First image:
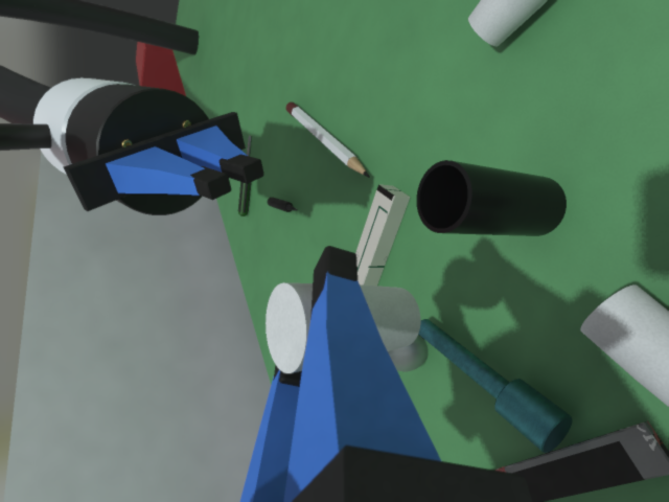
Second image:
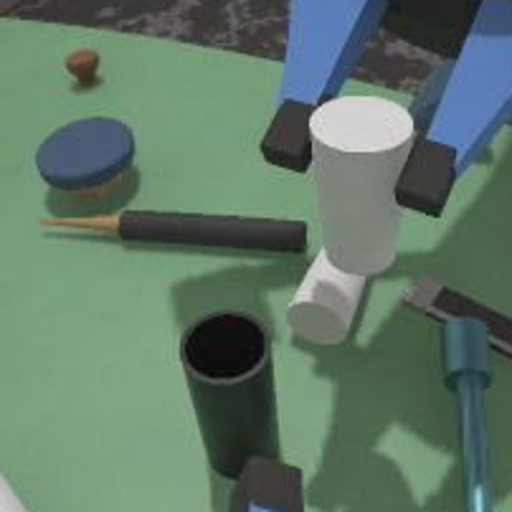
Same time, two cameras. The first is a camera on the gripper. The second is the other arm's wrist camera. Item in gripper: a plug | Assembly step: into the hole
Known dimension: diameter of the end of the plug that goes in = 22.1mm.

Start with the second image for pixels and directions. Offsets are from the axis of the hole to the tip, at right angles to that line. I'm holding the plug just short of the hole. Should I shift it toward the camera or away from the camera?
I should shift it toward the camera.

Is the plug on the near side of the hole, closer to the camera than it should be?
No

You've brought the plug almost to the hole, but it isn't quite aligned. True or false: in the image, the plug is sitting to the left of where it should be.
False

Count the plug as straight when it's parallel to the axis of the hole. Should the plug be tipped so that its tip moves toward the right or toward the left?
Its tip should move toward the left.

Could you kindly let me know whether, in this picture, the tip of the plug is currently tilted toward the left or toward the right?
The tip is tilted toward the right.
